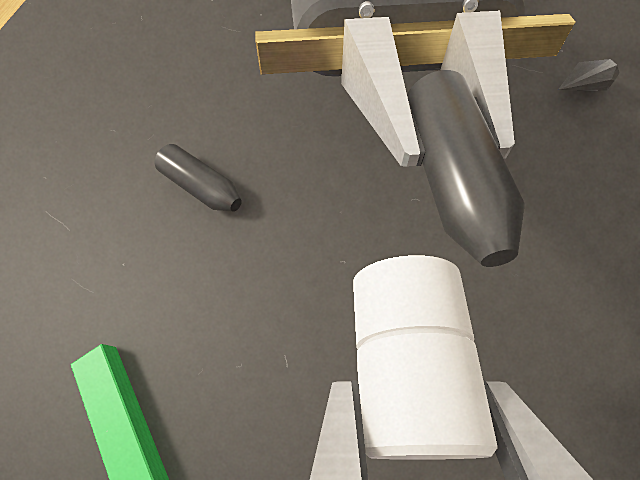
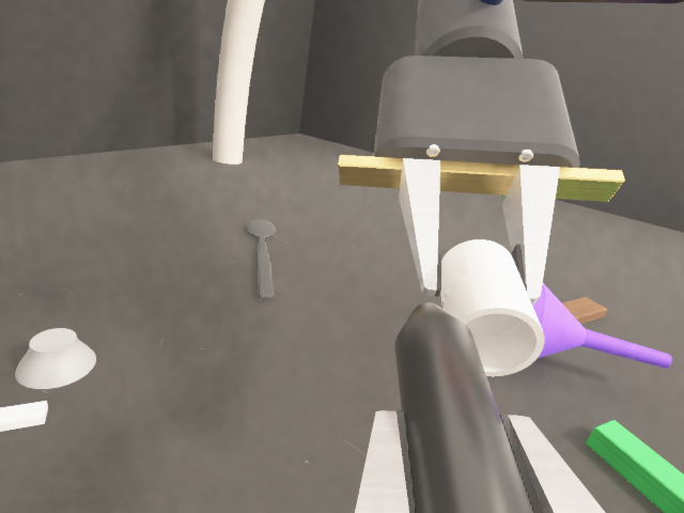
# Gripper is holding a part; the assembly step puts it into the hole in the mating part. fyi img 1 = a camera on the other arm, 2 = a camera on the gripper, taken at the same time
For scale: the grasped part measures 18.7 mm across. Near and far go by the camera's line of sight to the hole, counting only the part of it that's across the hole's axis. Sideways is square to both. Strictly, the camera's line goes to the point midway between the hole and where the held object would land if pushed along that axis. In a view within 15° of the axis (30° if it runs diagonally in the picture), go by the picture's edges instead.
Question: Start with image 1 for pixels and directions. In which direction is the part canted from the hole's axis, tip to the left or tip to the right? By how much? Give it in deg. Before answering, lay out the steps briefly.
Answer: Tip at x=499, y=258
50 mm back along its center line: x=440, y=110
If it were straight, that would be at x=457, y=109
The difference has a component of 17.1 px to the left
At about 3.66 px/mm, that's 17.1 / 3.66 = 4.7 mm
Its rear end leans asin(4.7 / 50) = 5° that way, so its tip points to the right
Final answer: 5° right
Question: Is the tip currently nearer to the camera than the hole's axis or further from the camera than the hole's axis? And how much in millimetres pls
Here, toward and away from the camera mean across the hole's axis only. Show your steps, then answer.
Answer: Image 1: tip at x=499, y=258, hole at x=405, y=281
Image 2: tip at x=427, y=314, hole at x=494, y=344
Let g be the gap along the axis, d the offset away from image 1's camera, and s the offset to the right in image 1
s ≈ 21.5 mm
In image 1 it looks 2.8 mm out along the axis: 0.91 g - 0.42 d + 0.05 s = 2.8
In image 2 it looks -10.4 mm out along the axis: 0.7 g + 0.52 d - 0.48 s = -10.4
Solving: g = 1.1 mm, d = -1.7 mm
Final answer: 1.7 mm nearer
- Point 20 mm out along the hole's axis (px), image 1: x=396, y=214
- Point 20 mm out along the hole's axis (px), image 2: x=510, y=404
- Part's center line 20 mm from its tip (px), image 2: x=439, y=372
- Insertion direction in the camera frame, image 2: [0.13, -0.52, 0.84]
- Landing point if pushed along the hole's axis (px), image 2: x=426, y=311
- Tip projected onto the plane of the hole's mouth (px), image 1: x=500, y=263
